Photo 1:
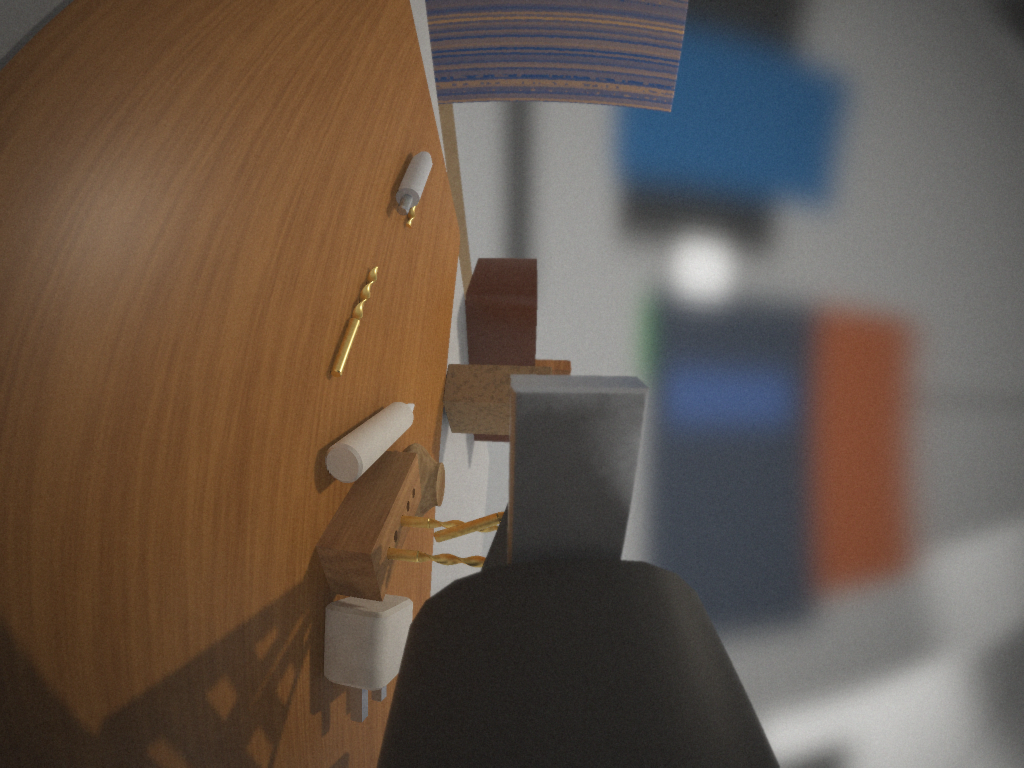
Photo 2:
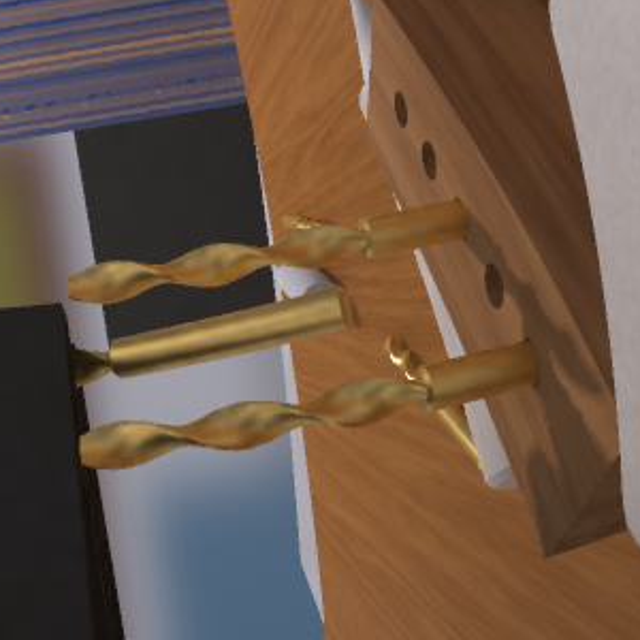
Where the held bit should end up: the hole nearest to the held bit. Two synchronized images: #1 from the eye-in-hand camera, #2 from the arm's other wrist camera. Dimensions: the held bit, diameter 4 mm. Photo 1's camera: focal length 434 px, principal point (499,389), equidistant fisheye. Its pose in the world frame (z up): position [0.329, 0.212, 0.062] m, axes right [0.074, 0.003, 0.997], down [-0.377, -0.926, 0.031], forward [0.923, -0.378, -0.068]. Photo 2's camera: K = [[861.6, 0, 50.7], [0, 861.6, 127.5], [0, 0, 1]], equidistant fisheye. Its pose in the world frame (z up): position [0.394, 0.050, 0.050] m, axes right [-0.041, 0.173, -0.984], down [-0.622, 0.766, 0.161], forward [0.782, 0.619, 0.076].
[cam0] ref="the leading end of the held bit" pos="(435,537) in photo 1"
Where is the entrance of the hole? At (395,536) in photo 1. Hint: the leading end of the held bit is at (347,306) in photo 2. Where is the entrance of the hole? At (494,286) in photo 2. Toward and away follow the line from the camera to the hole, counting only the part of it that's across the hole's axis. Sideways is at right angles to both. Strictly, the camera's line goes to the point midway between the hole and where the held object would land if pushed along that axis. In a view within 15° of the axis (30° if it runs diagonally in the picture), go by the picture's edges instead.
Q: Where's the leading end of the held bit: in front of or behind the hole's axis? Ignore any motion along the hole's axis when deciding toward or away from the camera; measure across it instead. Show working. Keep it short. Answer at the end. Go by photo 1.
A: Photo 1: leading end at (435,537), hole at (395,536)
Photo 2: leading end at (347,306), hole at (494,286)
Let g be the gap along the axis, d the offset away from photo 1's camera, and s the offset downward in photo 1
s ≈ -0.9 mm
In photo 1 it looks 13.6 mm out along the axis: 0.96 g + 0.28 d = 13.6
In photo 2 it looks -1.0 mm across the axis (down is positive): -0.99 d + 0.12 s = -1.0
Solving: g = 13.9 mm, d = 0.9 mm
Answer: Behind
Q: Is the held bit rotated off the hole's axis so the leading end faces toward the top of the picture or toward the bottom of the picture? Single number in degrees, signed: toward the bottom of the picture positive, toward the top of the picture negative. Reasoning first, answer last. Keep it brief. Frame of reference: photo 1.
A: Leading end at (435,537)
20 mm back along its center line: (490,520)
If it were straight, that would be at (493,541)
The difference has a component of 20.6 px toward the top of the picture
At about 2.92 px/mm, that's 20.6 / 2.92 = 7.1 mm
Its back end leans asin(7.1 / 20) = 21° that way, so its leading end points toward the bottom of the picture
Answer: 21
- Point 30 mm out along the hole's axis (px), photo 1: (481,543)
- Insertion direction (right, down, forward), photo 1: [-1.00, -0.03, 0.07]
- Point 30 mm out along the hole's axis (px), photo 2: (172,349)
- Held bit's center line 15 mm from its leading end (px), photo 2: (192,343)
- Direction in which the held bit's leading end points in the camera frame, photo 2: [0.87, -0.29, -0.40]
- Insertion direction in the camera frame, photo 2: [0.98, -0.16, -0.08]
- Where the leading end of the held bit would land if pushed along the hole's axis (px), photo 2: (488,276)
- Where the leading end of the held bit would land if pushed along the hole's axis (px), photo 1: (396,533)
